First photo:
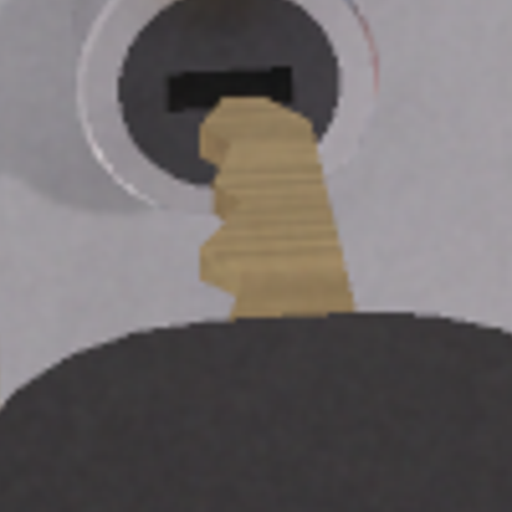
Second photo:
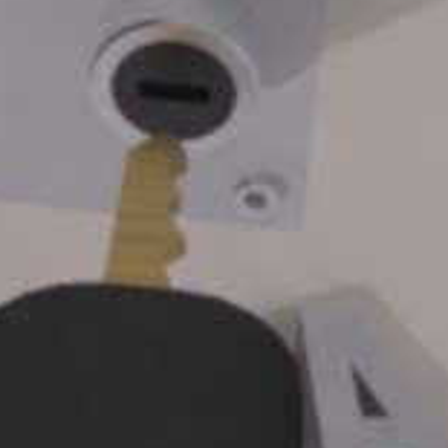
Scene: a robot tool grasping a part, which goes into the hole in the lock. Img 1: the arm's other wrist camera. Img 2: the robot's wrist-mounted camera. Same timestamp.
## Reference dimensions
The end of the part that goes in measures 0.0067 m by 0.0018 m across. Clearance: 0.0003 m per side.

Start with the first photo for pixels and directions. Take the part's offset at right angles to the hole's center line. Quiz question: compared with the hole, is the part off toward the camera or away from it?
Toward it

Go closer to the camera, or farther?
Farther.

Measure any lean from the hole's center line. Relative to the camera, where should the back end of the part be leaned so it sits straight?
Toward the camera

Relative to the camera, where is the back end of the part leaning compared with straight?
Away from the camera

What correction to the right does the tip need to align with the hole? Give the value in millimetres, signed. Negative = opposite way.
-0.4

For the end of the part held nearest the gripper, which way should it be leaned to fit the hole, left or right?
right

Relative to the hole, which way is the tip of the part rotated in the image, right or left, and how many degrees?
Right, 2 degrees
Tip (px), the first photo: [242, 112]
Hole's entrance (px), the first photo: [230, 89]
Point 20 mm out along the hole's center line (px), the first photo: [272, 259]
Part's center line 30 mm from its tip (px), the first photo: [304, 451]
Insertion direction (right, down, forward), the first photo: [-0.14, -0.42, 0.89]
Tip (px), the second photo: [165, 142]
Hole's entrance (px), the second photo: [173, 92]
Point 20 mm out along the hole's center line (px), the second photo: [148, 229]
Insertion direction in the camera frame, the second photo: [0.14, -0.62, 0.77]
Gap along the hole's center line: 6.2 mm
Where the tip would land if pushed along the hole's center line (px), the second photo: [172, 103]
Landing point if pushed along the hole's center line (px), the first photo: [230, 66]

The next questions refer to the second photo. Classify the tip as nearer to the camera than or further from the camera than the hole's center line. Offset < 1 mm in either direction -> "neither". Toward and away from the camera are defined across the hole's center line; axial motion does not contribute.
Further

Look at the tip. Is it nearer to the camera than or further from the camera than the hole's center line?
Further
